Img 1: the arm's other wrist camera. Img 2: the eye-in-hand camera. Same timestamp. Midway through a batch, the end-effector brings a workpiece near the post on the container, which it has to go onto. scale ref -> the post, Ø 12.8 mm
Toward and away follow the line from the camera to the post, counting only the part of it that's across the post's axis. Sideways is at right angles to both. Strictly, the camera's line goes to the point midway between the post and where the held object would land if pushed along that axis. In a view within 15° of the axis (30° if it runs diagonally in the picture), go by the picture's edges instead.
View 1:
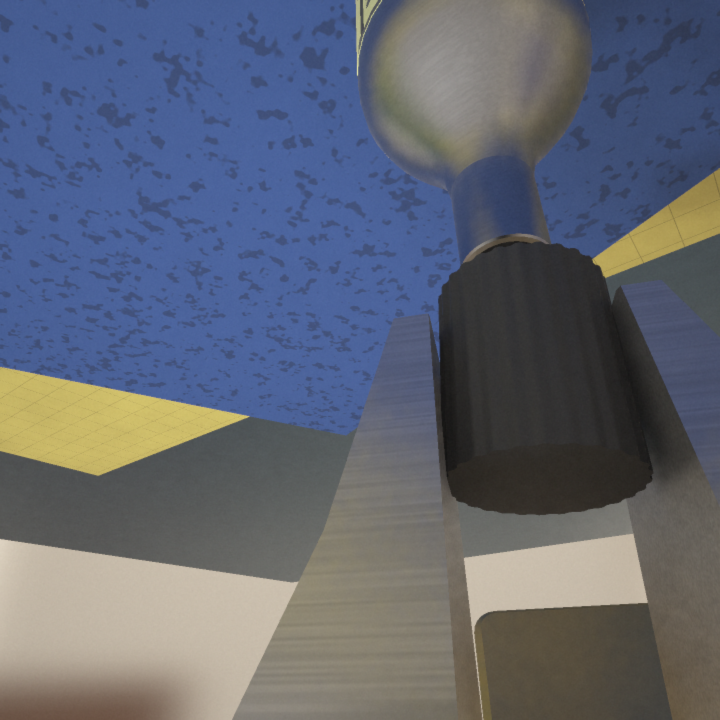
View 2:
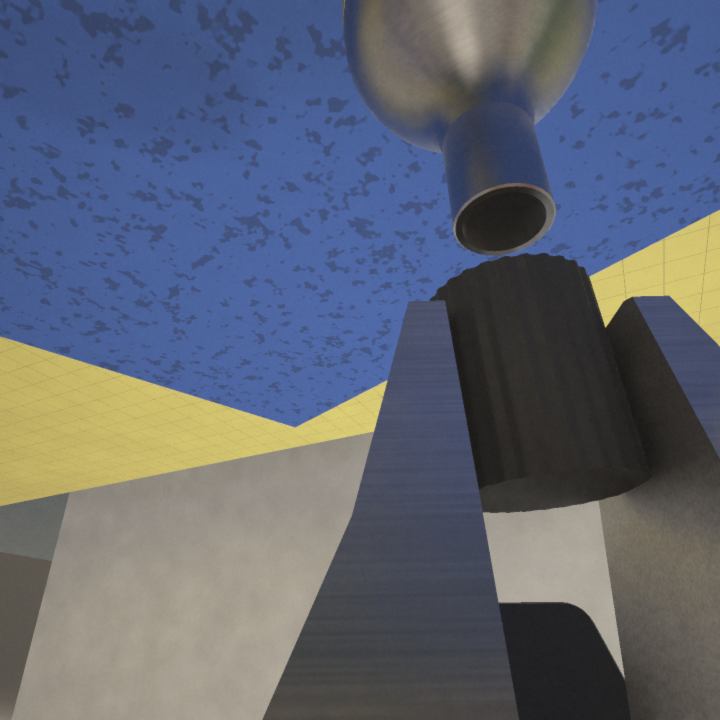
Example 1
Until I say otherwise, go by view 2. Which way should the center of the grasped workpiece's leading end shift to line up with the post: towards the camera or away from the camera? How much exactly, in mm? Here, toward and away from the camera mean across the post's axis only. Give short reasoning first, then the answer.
View 2: leading end at (505, 302), post at (503, 223)
View 1: leading end at (519, 299), post at (507, 266)
Let g be the gap along the axis, d the offset away from view 2's camera, and s the offset to the right in view 2
s ≈ -1.6 mm
In view 2 it looks 9.6 mm out along the axis: 0.74 g + 0.67 d + 0.01 s = 9.6
In view 1 it looks 4.4 mm out along the axis: 0.79 g - 0.6 d + 0.13 s = 4.4
Solving: g = 9.1 mm, d = 4.3 mm
Answer: 4.3 mm towards
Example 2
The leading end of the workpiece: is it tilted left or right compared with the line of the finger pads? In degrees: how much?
3 degrees left
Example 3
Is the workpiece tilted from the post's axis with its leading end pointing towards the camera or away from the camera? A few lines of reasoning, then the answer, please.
Leading end at (505, 302)
20 mm back along its center line: (541, 456)
If it were straight, that would be at (533, 453)
The difference has a component of 4.9 px away from the camera
At about 3.05 px/mm, that's 4.9 / 3.05 = 1.6 mm
Its back end leans asin(1.6 / 20) = 5° that way, so its leading end points towards the camera
Answer: Towards
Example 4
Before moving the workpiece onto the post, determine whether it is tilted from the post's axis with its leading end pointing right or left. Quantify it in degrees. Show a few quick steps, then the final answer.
Leading end at (505, 302)
20 mm back along its center line: (541, 456)
If it were straight, that would be at (533, 453)
The difference has a component of 6.5 px right
At about 9.58 px/mm, that's 6.5 / 9.58 = 0.7 mm
Its back end leans asin(0.7 / 20) = 2° that way, so its leading end points left
Answer: 2 degrees left
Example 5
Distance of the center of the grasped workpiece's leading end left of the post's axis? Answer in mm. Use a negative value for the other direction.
1.6
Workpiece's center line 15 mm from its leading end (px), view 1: (532, 405)
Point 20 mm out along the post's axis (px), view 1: (531, 394)
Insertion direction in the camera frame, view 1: [-0.02, -0.87, 0.50]
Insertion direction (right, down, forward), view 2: [-0.02, -0.87, 0.50]
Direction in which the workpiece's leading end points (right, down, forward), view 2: [-0.07, -0.89, 0.44]
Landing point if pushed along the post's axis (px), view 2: (495, 247)
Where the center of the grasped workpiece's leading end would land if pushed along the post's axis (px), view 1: (508, 245)
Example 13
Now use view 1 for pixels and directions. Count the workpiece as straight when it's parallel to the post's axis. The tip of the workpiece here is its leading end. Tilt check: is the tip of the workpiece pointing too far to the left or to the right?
right
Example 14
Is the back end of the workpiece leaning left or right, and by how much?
Left, 3°
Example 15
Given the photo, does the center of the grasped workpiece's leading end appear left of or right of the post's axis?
Right
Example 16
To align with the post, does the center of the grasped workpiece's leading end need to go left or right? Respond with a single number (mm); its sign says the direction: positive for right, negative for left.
-0.7
